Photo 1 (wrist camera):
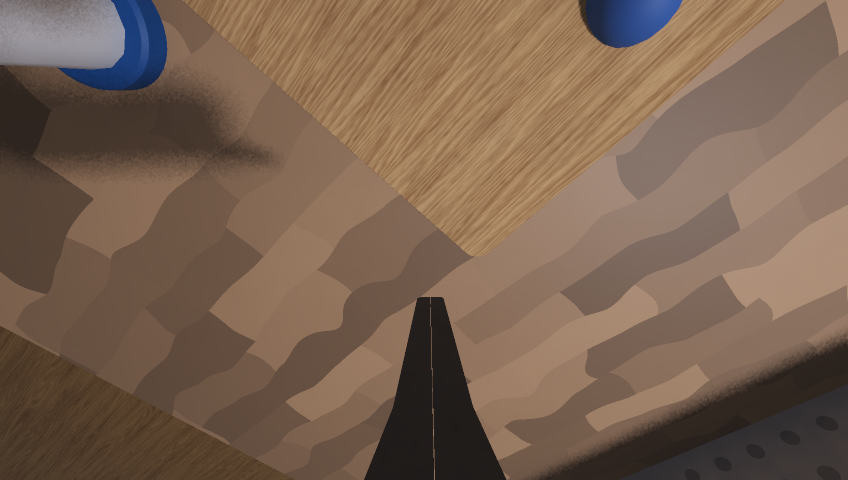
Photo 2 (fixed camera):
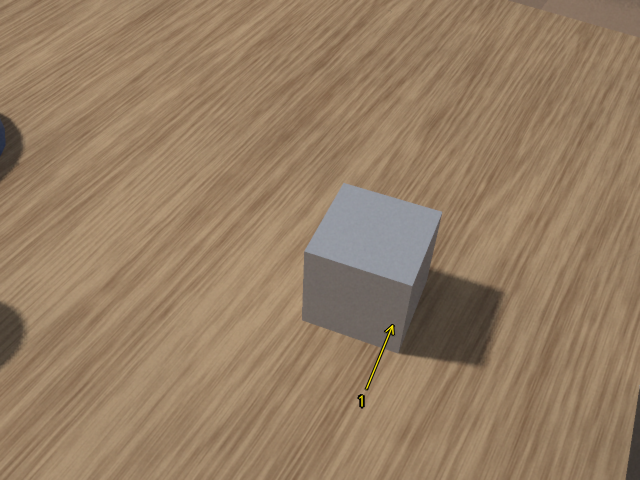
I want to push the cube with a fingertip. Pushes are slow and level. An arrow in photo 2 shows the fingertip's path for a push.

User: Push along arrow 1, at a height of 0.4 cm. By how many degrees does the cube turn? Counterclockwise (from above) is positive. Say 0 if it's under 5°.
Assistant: 27
